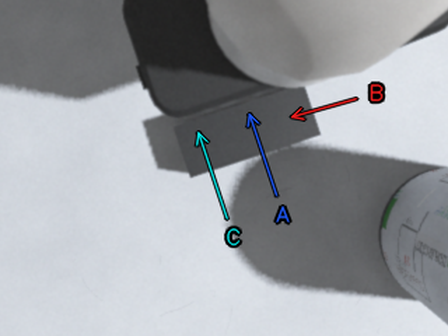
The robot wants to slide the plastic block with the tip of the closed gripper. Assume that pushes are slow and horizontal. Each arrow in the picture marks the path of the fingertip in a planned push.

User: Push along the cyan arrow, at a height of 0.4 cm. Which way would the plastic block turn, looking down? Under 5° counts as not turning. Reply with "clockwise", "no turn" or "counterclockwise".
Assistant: clockwise
